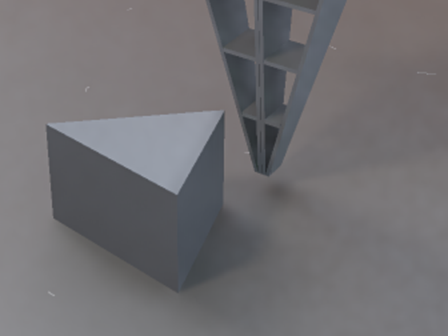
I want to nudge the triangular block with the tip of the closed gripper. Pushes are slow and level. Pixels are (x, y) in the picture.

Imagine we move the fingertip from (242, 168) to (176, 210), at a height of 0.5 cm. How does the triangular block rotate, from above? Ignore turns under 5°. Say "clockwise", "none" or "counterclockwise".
clockwise
